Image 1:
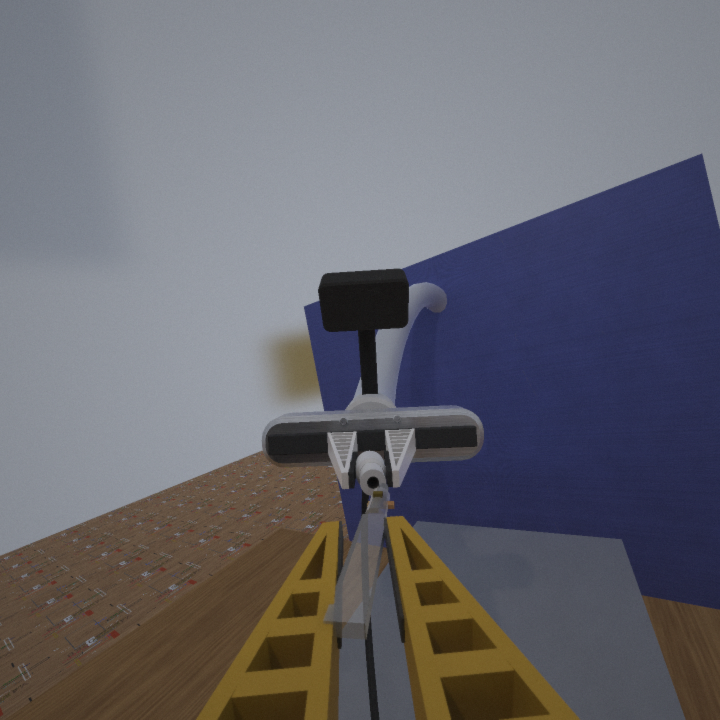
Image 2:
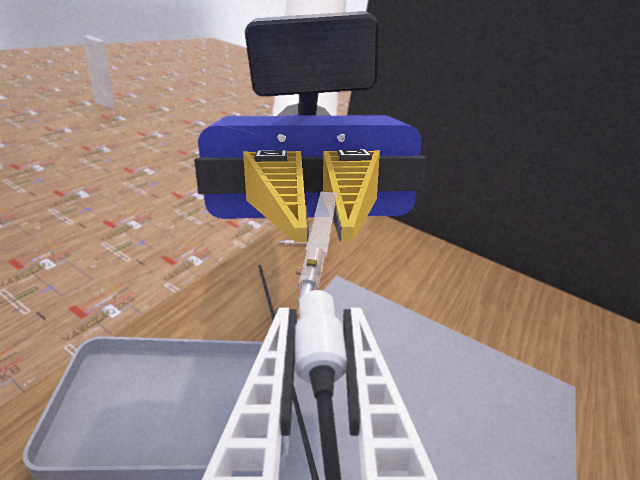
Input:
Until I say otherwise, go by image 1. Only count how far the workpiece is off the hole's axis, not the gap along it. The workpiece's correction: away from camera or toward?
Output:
Toward the camera.

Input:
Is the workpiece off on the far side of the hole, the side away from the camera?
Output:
Yes

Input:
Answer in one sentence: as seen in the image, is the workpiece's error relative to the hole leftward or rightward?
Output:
Its error is rightward.

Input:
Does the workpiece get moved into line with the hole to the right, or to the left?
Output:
left

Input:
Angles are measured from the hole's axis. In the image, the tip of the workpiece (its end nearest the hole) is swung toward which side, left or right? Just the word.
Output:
right

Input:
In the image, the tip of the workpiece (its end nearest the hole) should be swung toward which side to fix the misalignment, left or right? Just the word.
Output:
left
